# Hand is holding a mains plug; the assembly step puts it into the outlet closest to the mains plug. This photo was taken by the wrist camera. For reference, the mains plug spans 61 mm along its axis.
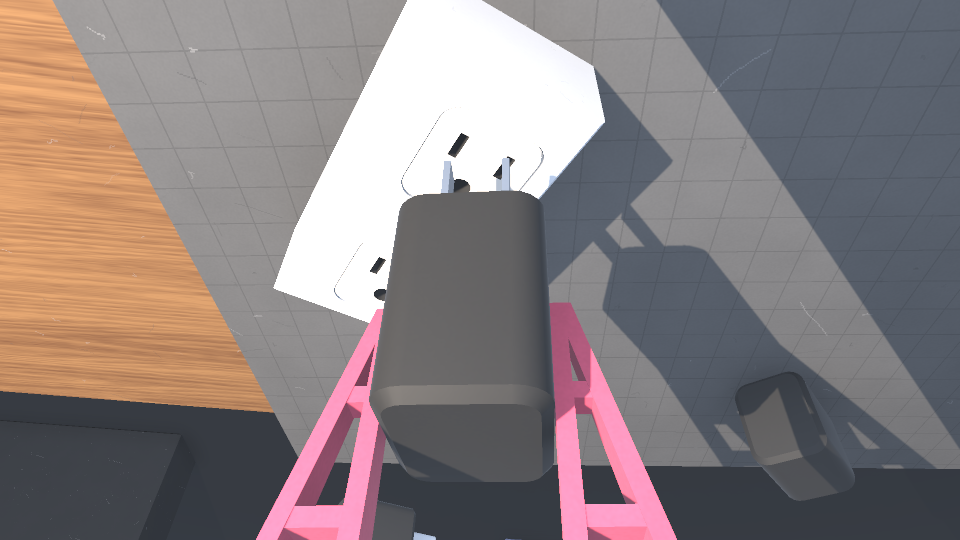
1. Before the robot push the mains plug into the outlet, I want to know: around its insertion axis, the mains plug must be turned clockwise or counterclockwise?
Clockwise

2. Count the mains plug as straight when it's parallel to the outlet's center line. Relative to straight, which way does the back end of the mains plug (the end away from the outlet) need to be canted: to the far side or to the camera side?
Camera side

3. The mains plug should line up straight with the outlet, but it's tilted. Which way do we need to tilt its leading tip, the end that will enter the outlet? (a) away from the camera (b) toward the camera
a

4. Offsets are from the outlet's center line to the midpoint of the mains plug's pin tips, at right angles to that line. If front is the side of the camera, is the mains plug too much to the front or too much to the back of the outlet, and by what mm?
Too much to the front, 4 mm.

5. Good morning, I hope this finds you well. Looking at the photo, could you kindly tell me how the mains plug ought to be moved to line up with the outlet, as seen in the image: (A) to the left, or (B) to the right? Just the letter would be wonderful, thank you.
A
